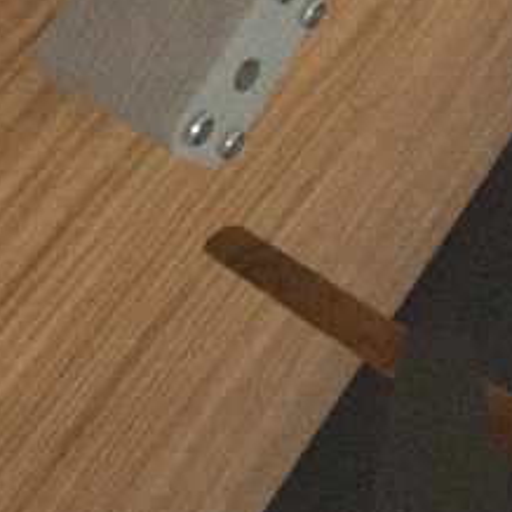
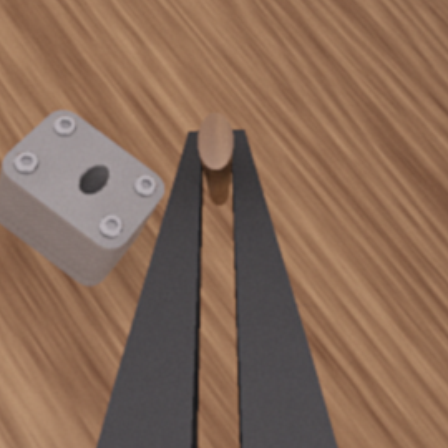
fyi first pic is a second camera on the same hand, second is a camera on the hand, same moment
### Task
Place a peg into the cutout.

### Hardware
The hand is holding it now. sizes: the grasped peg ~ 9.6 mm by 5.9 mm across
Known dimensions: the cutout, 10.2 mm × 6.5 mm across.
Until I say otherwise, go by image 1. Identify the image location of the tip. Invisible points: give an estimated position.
(225,240)
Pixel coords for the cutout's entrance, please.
(248,77)
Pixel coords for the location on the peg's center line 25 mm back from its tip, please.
(309,295)
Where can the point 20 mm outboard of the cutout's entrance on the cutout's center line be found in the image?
(346,136)
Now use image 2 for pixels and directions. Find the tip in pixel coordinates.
(219,188)
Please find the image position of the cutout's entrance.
(95,178)
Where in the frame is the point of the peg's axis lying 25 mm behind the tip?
(218,178)
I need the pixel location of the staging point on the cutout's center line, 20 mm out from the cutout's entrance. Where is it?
(111,140)
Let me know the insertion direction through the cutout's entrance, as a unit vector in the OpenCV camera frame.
[-0.40, 0.60, 0.70]
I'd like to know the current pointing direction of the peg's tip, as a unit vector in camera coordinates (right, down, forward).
[-0.09, 0.29, 0.95]
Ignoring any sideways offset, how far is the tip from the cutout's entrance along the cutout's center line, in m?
0.0060 m
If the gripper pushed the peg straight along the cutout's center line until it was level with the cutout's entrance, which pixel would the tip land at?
(212,198)
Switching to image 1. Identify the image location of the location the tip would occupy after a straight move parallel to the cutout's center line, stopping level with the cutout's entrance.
(199,224)
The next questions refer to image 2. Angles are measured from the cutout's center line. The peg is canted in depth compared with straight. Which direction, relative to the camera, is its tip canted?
Away from the camera
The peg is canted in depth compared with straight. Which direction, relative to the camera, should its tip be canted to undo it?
Toward the camera
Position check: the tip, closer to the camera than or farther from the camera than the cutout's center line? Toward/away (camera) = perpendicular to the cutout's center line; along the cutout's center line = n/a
Farther
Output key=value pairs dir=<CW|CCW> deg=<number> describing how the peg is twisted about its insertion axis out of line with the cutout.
dir=CCW deg=37
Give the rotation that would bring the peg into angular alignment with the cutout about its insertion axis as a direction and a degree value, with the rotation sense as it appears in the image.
clockwise 37 deg
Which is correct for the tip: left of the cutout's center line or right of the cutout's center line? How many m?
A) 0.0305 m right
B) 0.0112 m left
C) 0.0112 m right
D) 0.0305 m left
A
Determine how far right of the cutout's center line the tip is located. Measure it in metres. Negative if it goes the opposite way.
+0.0305
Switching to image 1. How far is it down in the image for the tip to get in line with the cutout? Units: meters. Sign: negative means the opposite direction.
-0.0272
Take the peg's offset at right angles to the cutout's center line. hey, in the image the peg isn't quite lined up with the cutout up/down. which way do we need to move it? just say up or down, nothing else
up
